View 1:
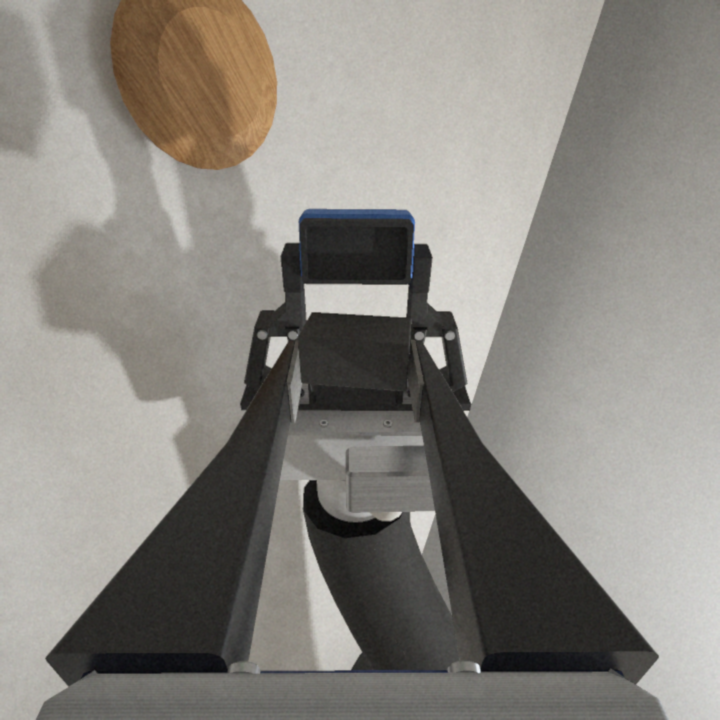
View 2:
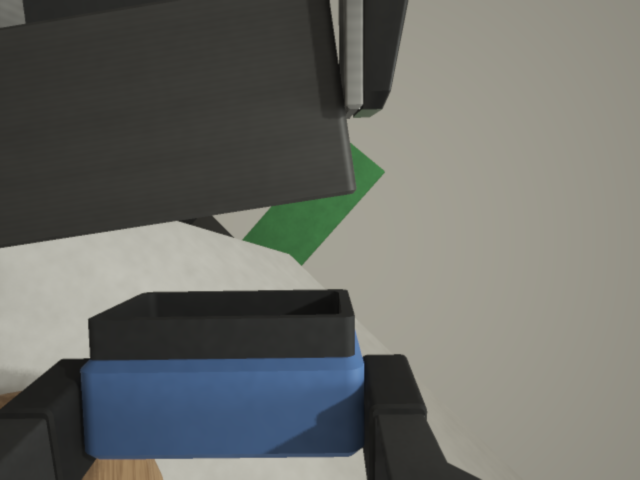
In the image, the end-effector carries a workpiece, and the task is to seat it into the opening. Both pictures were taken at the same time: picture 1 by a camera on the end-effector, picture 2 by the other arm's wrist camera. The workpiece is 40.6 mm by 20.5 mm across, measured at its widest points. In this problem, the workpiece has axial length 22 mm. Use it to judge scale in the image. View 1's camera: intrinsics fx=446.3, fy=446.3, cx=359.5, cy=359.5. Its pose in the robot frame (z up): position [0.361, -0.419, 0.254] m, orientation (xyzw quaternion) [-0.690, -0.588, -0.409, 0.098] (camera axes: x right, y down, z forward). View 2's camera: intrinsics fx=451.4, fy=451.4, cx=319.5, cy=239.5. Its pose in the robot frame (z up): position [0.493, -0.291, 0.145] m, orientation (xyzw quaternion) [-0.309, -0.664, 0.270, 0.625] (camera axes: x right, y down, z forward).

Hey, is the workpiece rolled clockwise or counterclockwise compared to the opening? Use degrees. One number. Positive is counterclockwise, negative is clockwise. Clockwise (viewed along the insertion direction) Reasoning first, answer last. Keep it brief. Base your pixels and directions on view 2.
Across its leading end, its midline runs from (49, 237) to (348, 191)
Matched to the opening, that would run from (49, 237) to (348, 191)
So it's rolled about 0°
So: 0
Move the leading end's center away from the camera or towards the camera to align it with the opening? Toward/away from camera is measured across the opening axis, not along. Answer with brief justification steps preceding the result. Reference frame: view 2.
View 2: leading end at (197, 214), opening at (234, 302)
View 1: leading end at (360, 336), opening at (356, 254)
Let g be the gap along the axis, d the offset away from view 2's camera, and s the offset to the right in view 2
s ≈ -5.2 mm
In view 2 it looks 11.7 mm out along the axis: 0.98 g + 0.2 d + 0.01 s = 11.7
In view 1 it looks 33.2 mm out along the axis: 0.23 g - 0.95 d - 0.21 s = 33.2
Solving: g = 18.0 mm, d = -29.4 mm
So: away
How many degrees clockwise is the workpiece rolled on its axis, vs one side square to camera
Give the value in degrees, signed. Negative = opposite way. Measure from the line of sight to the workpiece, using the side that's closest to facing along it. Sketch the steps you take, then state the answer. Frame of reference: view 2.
Across its leading end, its midline runs from (49, 237) to (348, 191)
Square to the camera, that would run from (28, 242) to (340, 190)
So it's rolled about 16° clockwise
So: 16
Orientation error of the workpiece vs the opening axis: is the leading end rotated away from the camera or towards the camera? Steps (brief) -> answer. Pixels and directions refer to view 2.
Leading end at (197, 214)
20 mm back along its center line: (167, 56)
If it were straight, that would be at (192, 57)
The difference has a component of 1.5 px towards the camera
At about 2.67 px/mm, that's 1.5 / 2.67 = 0.6 mm
Its tail end leans asin(0.6 / 20) = 2° that way, so its leading end points away from the camera
So: away
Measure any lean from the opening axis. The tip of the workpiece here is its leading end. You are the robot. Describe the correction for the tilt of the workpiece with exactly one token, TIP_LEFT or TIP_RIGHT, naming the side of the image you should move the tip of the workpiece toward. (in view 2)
TIP_LEFT
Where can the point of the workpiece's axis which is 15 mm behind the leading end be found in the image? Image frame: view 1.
(355, 354)
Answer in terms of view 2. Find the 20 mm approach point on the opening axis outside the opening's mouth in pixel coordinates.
(231, 201)
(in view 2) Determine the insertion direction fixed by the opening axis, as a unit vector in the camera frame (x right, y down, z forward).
[0.02, 1.00, 0.07]
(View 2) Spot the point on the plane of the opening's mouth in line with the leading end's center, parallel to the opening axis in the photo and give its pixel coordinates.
(202, 349)
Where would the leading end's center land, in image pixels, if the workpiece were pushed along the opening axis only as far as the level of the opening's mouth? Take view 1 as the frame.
(360, 320)
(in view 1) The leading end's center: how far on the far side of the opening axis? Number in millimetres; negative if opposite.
29.8
